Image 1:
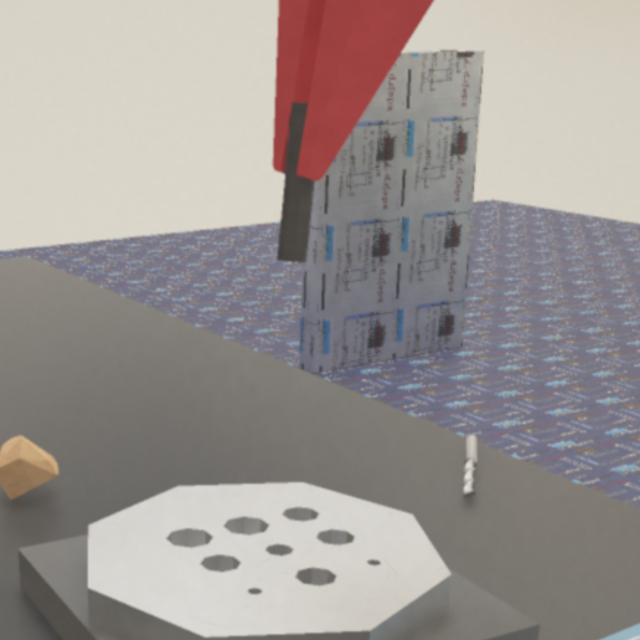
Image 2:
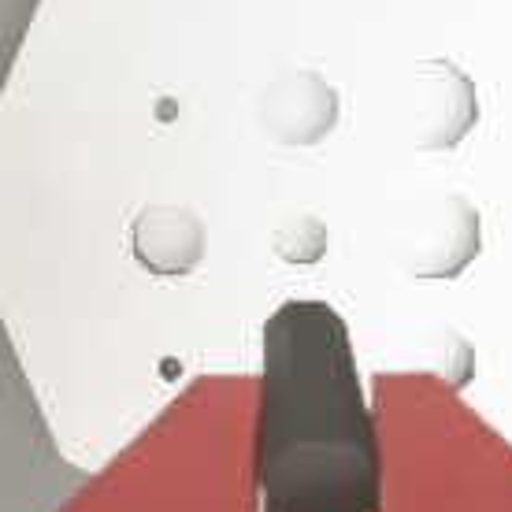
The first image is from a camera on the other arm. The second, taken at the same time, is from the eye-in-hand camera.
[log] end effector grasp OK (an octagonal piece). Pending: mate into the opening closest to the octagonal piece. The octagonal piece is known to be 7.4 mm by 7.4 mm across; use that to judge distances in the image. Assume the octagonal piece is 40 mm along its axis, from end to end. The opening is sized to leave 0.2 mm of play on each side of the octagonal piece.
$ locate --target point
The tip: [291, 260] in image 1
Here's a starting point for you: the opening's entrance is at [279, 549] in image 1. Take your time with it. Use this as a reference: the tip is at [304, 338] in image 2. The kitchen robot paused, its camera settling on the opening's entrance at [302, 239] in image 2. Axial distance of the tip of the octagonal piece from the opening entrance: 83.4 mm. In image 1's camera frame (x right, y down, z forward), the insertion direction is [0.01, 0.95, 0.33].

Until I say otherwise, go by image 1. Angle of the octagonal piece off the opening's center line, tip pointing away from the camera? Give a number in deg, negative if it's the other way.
-5
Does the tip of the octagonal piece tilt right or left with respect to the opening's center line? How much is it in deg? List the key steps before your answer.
Tip at [291, 260]
30 mm back along its center line: [303, 144]
If it were straight, that would be at [294, 144]
The difference has a component of 8.6 px right
At about 3.9 px/mm, that's 8.6 / 3.9 = 2.2 mm
Its back end leans asin(2.2 / 30) = 4° that way, so its tip points left
Answer: 4 degrees left
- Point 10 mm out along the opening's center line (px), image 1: [280, 517]
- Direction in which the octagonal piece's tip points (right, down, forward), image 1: [-0.07, 0.96, 0.26]
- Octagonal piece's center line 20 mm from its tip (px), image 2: [311, 403]
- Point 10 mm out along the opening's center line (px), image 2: [301, 245]
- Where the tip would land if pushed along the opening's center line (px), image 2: [306, 253]
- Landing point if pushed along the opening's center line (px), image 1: [284, 547]
